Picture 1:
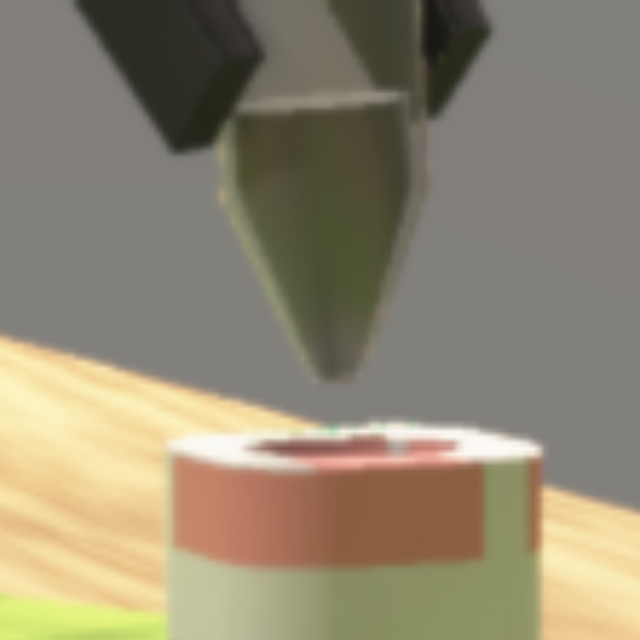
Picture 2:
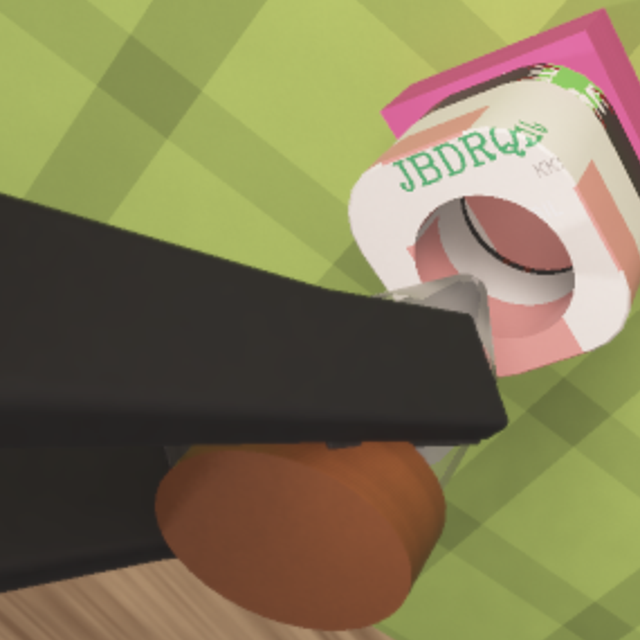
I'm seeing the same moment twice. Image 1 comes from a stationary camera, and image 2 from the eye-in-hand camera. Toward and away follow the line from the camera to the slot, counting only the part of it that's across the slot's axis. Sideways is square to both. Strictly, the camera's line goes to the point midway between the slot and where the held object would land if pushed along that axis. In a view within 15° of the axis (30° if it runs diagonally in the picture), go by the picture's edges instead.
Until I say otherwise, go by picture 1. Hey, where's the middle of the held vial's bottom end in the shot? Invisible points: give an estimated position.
(337, 379)
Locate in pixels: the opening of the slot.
(353, 446)
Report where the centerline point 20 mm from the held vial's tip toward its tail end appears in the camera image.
(327, 208)
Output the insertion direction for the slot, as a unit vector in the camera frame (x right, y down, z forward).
[0.02, 0.96, 0.27]
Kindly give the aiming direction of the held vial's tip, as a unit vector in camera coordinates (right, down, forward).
[0.07, 0.95, 0.30]
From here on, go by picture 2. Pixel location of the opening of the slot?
(495, 269)
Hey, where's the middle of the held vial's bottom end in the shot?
(468, 289)
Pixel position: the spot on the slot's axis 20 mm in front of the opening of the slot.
(455, 331)
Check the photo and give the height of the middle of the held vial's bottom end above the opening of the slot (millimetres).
7.8 mm
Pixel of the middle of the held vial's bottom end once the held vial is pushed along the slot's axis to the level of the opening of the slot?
(483, 267)
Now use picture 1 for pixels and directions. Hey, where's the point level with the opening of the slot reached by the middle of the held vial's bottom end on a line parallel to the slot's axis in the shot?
(337, 446)
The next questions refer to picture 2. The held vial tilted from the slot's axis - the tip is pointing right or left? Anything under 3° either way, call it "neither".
neither
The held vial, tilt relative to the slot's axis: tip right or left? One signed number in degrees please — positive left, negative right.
-1
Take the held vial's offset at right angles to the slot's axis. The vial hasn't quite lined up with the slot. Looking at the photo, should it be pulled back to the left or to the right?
It should be pulled back to the right.
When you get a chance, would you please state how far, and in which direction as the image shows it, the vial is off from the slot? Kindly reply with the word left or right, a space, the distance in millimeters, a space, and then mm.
left 1.7 mm
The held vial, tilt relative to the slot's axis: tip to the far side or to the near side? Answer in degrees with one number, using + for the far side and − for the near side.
-4
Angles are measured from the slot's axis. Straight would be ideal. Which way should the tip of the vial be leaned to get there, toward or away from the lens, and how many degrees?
Away from the lens, 4°
